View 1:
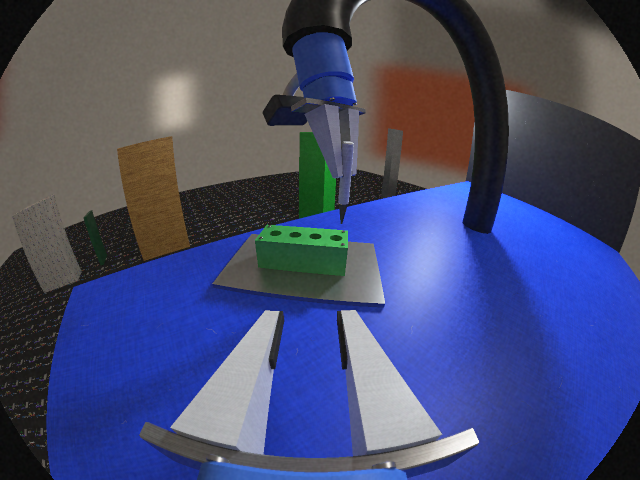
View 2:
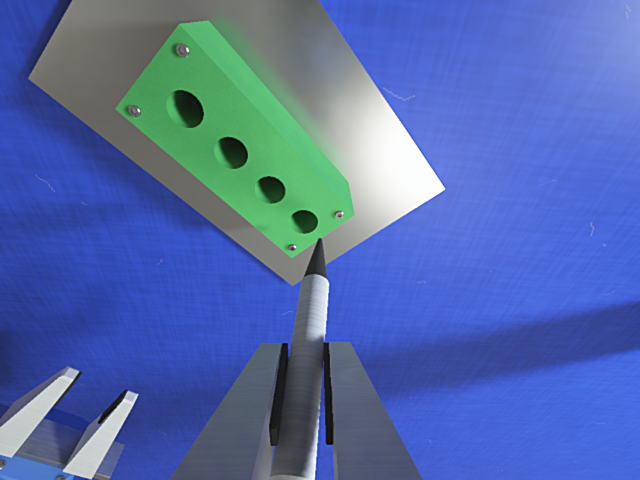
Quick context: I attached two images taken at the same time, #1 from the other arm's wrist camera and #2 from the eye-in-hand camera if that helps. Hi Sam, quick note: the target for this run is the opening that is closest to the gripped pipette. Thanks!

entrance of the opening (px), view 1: (336, 237)
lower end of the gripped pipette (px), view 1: (341, 223)
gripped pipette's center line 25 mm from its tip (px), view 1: (343, 203)
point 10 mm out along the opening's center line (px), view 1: (336, 229)
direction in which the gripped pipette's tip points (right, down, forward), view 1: [-0.03, 0.82, 0.57]
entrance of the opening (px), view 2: (303, 222)
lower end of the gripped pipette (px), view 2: (320, 239)
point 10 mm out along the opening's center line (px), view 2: (303, 233)
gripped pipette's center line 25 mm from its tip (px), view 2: (315, 280)
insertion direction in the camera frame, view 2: [-0.01, -0.60, 0.80]
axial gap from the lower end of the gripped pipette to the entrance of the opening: 15.4 mm
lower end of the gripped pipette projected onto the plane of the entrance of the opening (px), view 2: (319, 221)
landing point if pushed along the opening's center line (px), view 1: (340, 235)
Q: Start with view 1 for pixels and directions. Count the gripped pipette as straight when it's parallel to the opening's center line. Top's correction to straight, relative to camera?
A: 7.2° away from the camera.
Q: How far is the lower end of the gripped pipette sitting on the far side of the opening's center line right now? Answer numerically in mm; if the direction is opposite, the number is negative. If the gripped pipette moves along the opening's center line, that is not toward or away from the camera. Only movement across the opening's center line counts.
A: 6.4
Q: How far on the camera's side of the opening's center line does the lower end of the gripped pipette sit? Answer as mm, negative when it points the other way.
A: -6.4
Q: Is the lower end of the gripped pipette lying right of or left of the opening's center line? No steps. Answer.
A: right
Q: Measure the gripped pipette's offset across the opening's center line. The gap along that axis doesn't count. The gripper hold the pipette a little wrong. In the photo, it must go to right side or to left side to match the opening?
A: Left side
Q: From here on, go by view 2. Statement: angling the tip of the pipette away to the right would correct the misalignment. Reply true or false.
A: false
